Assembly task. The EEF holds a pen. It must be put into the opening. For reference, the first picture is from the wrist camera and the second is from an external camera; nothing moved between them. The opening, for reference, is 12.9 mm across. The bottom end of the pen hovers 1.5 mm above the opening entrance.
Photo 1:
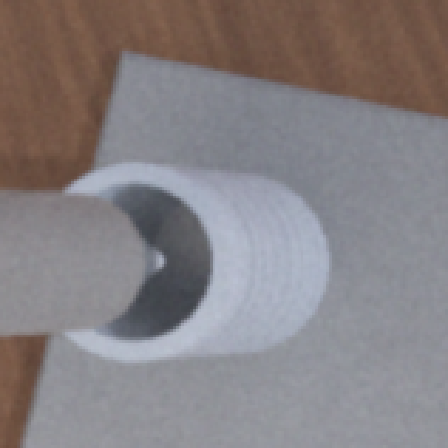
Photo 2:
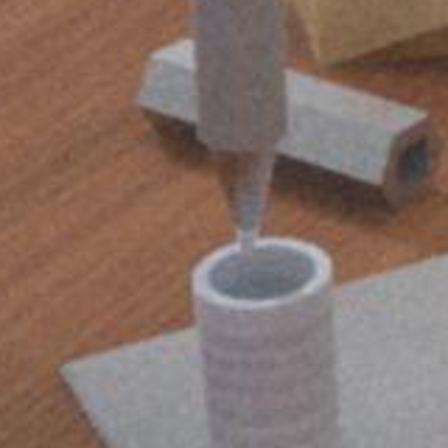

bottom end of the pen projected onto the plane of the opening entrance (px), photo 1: (163, 261)
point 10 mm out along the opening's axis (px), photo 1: (88, 262)
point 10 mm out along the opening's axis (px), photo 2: (256, 197)
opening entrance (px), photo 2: (262, 272)
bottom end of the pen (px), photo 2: (248, 254)
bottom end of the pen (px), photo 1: (157, 261)
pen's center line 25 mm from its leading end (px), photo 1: (30, 262)
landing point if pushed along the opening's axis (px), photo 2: (248, 265)
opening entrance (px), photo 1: (132, 262)
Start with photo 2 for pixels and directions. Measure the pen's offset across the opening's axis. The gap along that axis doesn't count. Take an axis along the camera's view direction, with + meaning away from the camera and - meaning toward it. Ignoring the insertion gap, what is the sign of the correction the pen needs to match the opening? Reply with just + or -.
-
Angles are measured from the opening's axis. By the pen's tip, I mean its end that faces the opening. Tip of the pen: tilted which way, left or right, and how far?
2° to the left
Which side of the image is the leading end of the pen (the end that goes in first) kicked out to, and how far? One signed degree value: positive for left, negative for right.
2°
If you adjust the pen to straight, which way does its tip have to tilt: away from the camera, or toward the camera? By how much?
Toward the camera, 2 degrees
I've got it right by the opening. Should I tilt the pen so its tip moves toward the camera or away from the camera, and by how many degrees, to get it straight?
Tip toward the camera, 2°
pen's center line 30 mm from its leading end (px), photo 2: (238, 25)
